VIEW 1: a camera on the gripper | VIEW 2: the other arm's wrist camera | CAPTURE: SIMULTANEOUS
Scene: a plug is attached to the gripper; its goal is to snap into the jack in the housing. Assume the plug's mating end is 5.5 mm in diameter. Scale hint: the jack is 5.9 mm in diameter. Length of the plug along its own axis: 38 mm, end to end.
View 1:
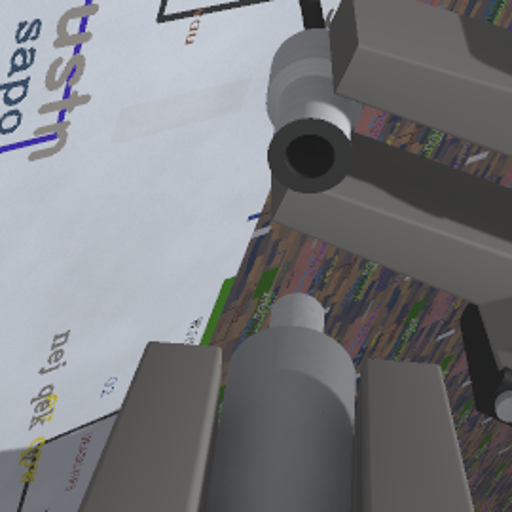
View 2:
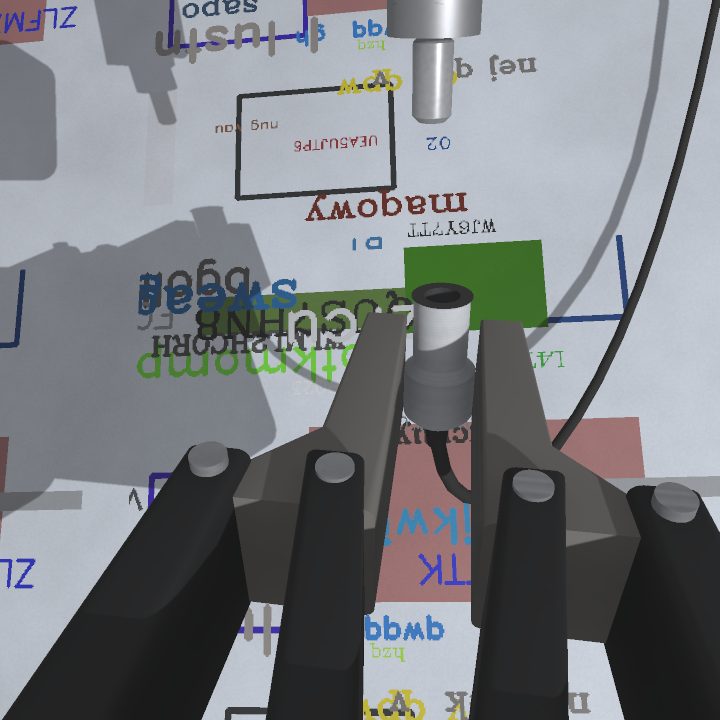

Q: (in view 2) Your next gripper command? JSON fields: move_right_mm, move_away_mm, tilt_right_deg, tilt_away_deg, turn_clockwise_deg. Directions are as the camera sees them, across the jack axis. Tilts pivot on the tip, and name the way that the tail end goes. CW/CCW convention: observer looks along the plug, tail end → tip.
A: {"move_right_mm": 2.5, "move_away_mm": 1.0, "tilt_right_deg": 0, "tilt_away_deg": -1, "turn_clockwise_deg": 0}
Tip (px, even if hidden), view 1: [298, 310]
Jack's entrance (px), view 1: [309, 156]
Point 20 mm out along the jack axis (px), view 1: [301, 249]
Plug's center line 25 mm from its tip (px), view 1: [281, 475]
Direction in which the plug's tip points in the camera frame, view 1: [0.16, -0.64, 0.75]
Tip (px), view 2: [431, 121]
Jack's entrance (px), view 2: [442, 295]
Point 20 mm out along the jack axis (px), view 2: [447, 171]
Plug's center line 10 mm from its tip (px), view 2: [433, 43]
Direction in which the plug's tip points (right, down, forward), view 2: [0.03, 0.87, 0.50]
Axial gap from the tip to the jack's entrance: 27.3 mm
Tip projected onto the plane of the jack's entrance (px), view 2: [426, 297]
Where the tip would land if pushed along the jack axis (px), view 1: [309, 176]
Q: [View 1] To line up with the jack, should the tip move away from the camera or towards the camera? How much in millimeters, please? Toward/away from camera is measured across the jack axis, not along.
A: Towards, 2.7 mm
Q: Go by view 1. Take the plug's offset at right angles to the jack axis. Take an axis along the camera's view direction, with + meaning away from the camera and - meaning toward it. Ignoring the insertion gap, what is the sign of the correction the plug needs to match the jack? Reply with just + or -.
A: -
